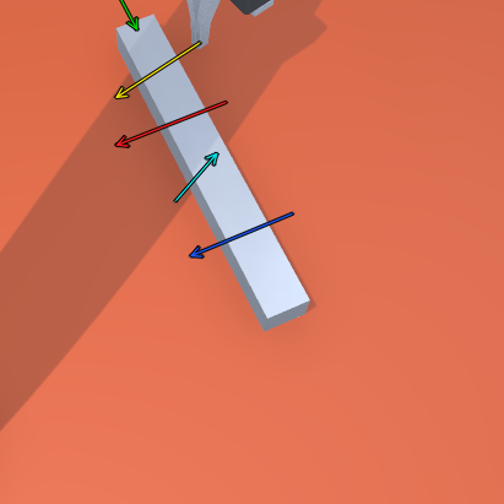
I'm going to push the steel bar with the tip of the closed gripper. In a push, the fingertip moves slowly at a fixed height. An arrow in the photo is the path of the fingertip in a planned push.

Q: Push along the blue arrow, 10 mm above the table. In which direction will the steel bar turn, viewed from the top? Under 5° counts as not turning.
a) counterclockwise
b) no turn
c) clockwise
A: c

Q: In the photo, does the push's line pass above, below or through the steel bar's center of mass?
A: Below it

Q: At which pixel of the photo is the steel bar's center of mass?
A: (205, 163)

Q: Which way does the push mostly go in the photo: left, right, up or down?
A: left
